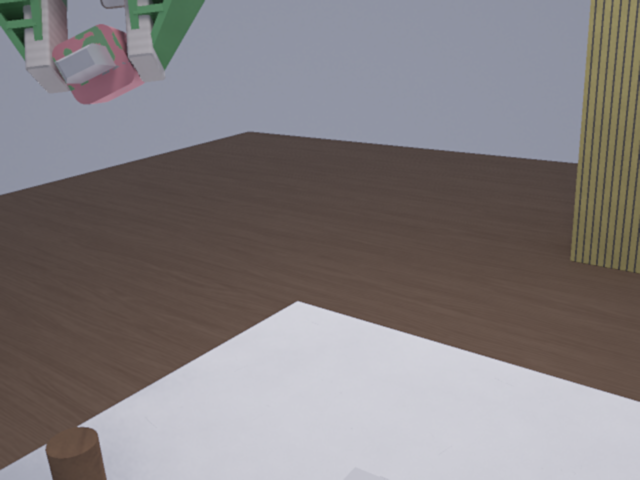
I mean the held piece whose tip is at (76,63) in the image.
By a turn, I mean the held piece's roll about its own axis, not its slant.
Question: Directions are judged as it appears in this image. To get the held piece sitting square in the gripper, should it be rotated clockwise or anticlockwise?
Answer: Clockwise

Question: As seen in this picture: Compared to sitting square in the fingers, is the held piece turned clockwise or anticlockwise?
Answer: Anticlockwise

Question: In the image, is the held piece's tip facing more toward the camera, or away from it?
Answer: Toward

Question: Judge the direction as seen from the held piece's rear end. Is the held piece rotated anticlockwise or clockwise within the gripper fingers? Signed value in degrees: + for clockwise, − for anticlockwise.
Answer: 19
